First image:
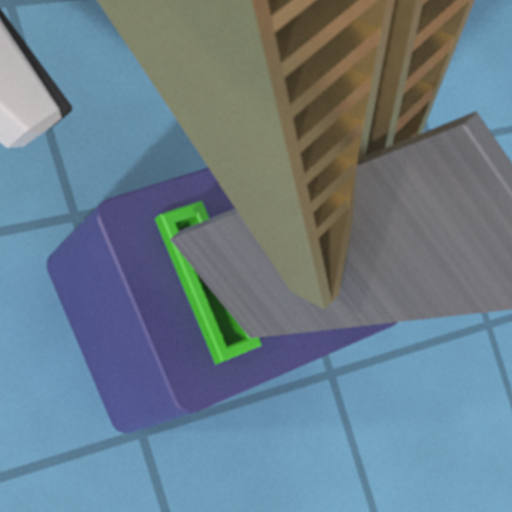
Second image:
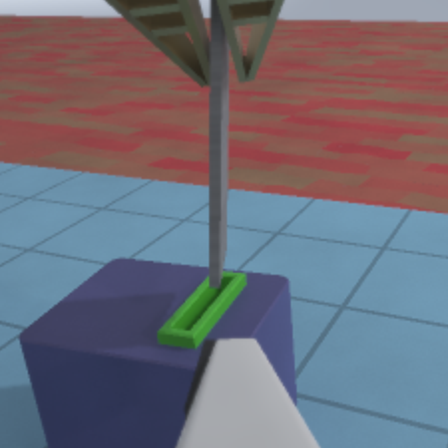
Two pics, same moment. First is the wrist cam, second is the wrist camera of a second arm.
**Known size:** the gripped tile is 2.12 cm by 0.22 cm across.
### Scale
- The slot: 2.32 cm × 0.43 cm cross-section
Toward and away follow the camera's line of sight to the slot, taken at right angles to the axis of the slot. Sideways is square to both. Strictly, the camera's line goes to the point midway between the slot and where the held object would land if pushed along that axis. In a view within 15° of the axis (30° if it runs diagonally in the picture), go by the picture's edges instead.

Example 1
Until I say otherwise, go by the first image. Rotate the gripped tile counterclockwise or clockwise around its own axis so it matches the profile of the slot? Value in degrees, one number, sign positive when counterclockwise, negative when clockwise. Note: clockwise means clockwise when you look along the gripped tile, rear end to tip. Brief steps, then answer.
Across its tip, its midline runs from (174, 235) to (254, 334)
Matched to the slot, that would run from (192, 224) to (236, 345)
So it's rolled about 20° counterclockwise
So: -20
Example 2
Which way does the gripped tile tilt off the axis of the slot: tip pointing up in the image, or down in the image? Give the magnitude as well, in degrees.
Up, 6 degrees
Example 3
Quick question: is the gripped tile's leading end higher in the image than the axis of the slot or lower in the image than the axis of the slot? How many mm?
Lower, 1.0 mm
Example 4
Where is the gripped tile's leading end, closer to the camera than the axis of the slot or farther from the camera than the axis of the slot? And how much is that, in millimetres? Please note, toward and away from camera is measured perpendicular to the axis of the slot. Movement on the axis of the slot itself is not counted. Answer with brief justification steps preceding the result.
The first image: tip at (214, 285), slot at (212, 280)
The second image: tip at (218, 267), slot at (204, 299)
Let g be the gap along the axis, d the offset away from the first image's camera, and s the offset downward in the first image
s ≈ 1.0 mm
In the first image it looks -0.1 mm out along the axis: 0.43 g + 0.9 d - 0.01 s = -0.1
In the second image it looks 6.4 mm out along the axis: 0.87 g + 0.17 d + 0.47 s = 6.4
Solving: g = 7.5 mm, d = -3.7 mm
So: Closer, 3.7 mm
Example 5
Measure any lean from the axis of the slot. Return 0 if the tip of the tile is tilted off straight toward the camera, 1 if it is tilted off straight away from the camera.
1
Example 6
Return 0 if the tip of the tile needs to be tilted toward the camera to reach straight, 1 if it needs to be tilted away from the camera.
0
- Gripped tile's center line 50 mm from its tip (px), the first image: (360, 250)
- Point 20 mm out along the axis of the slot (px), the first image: (259, 252)
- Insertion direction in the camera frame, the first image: [-0.45, 0.16, 0.88]
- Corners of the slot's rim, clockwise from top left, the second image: (217, 274), (233, 275), (189, 329), (170, 326)
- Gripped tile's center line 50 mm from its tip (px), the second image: (220, 28)
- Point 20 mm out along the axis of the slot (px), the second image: (193, 217)
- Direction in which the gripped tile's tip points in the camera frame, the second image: [-0.05, 0.95, 0.31]
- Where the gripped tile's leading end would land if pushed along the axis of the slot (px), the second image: (221, 298)
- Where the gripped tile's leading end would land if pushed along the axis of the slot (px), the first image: (198, 295)
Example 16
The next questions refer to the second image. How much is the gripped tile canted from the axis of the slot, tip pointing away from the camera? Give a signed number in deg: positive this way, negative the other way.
-4
